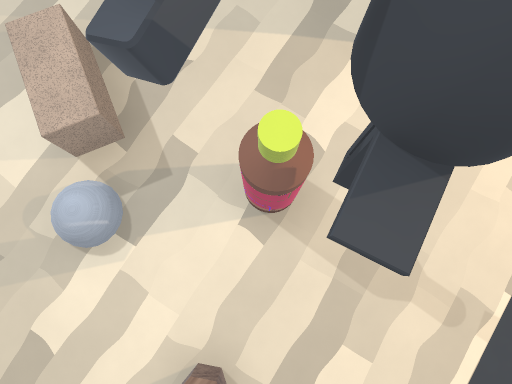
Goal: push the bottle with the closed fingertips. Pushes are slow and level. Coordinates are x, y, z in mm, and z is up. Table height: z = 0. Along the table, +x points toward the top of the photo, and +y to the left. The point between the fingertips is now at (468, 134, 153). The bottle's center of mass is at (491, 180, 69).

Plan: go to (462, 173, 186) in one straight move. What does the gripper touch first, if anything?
Nothing
